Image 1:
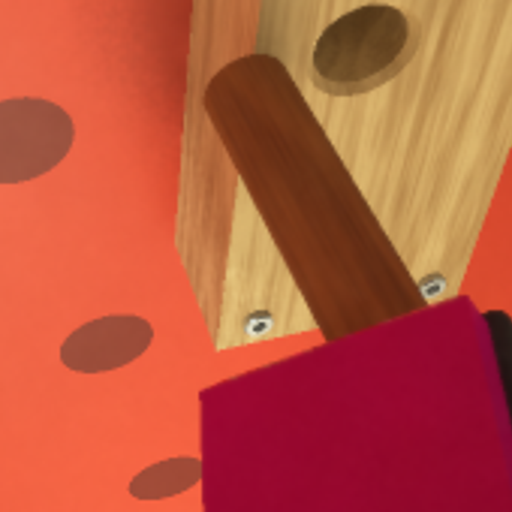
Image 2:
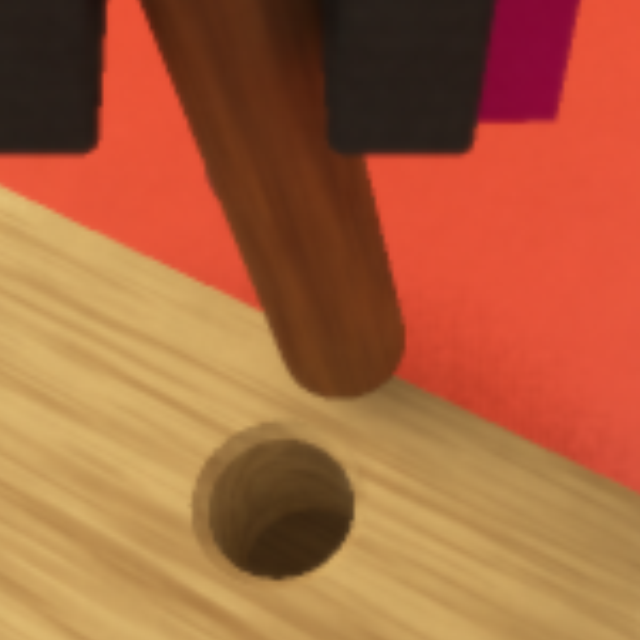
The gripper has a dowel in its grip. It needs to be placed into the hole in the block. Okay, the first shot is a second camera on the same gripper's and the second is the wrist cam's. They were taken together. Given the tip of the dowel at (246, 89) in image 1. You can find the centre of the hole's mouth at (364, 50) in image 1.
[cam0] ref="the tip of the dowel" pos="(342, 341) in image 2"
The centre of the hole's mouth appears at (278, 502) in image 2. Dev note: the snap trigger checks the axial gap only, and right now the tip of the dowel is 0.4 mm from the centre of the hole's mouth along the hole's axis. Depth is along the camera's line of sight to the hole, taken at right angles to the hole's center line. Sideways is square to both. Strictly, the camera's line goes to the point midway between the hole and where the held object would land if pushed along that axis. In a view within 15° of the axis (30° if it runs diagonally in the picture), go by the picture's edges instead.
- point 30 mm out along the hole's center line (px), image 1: (484, 254)
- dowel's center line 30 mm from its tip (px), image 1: (360, 293)
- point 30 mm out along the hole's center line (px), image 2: (198, 323)
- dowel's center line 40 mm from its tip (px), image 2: (256, 67)
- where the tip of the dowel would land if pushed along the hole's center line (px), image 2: (343, 343)
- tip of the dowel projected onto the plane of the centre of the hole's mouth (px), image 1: (244, 87)
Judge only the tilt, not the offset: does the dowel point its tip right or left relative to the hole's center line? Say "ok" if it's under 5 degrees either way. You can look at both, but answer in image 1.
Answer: ok
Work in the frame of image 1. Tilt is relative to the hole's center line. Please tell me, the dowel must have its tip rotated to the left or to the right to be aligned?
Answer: To the right.
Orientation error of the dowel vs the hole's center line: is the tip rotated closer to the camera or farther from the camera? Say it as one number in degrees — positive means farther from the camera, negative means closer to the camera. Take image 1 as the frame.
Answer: 0.4
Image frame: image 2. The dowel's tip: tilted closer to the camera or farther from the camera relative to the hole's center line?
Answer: farther
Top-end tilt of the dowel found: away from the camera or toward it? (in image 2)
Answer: The top end is tilted 2.6° toward the camera.
